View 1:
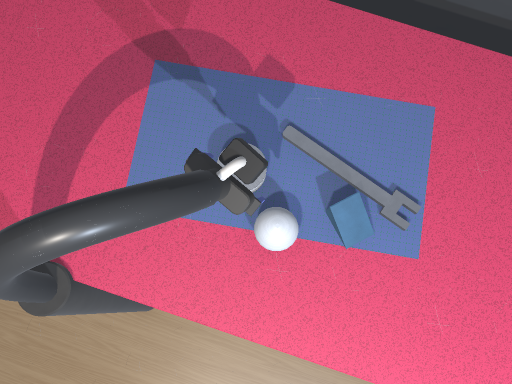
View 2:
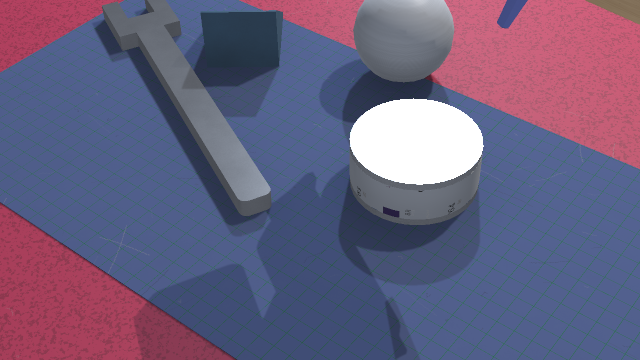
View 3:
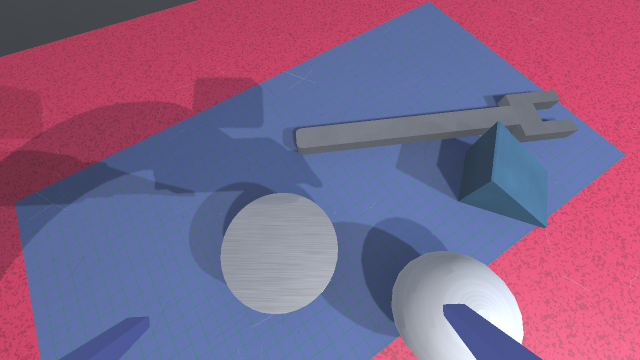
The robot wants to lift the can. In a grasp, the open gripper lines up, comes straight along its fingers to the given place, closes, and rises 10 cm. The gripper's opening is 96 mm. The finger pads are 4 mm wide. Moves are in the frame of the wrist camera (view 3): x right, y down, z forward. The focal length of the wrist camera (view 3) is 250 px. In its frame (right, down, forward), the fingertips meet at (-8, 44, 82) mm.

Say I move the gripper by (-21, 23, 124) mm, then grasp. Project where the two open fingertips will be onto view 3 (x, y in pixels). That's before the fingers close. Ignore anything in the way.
(226, 264) and (342, 259)

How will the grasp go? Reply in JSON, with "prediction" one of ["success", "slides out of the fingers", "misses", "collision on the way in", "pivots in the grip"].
{"prediction": "success"}

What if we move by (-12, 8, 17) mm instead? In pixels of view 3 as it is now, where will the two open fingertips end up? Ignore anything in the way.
(147, 317) and (390, 307)

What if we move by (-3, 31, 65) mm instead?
(219, 311) and (383, 305)
